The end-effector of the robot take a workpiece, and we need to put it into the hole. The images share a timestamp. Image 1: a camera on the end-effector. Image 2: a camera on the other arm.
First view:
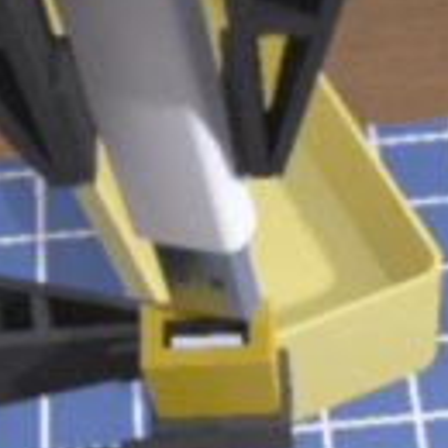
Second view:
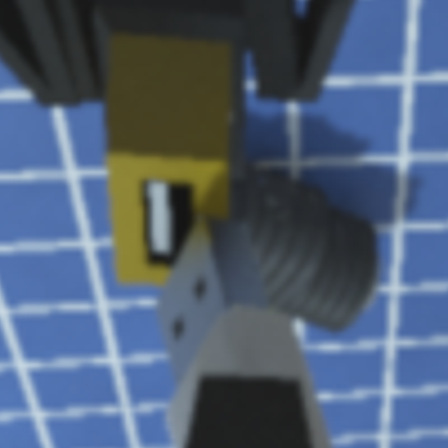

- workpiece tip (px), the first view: [216, 303]
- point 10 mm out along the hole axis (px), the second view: [166, 319]

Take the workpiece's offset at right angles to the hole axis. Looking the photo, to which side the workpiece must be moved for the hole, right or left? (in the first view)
Left

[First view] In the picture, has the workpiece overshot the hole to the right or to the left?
It has overshot to the right.
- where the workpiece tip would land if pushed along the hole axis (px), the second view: [198, 241]
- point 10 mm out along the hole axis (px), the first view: [195, 286]
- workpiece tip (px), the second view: [198, 264]

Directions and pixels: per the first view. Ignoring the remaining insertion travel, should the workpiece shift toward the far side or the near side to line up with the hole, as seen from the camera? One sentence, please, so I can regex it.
It should shift toward the near side.

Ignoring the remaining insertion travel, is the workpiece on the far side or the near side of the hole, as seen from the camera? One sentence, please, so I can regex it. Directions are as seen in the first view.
It is on the far side.
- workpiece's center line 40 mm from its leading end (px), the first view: [130, 11]
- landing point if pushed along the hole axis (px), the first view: [219, 315]
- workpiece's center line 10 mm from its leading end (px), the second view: [222, 349]

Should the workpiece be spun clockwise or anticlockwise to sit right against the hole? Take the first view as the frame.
anticlockwise

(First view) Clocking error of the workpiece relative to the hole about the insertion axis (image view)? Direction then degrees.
CW 23 deg

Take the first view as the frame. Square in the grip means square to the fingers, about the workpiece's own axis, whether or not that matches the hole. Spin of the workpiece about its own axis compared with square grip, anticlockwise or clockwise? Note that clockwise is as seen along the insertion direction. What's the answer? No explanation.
clockwise

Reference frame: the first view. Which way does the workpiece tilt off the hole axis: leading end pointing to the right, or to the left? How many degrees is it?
right, 3°
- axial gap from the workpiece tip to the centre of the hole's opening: 3 mm

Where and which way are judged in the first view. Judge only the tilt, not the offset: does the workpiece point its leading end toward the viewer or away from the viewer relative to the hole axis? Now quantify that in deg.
toward, 15°

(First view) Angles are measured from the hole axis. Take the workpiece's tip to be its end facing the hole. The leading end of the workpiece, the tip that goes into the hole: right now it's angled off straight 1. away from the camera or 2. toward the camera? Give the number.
2
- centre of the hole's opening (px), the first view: [206, 332]
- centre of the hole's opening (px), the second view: [169, 226]
